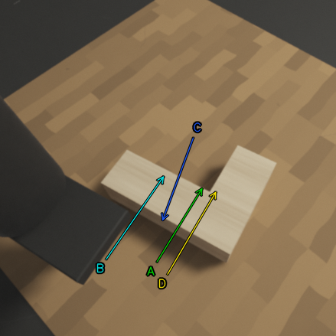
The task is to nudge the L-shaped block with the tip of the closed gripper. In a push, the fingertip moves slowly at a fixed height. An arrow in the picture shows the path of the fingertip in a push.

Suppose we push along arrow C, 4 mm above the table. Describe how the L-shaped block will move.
It slides, and turns counterclockwise by about 25° (seen from above).
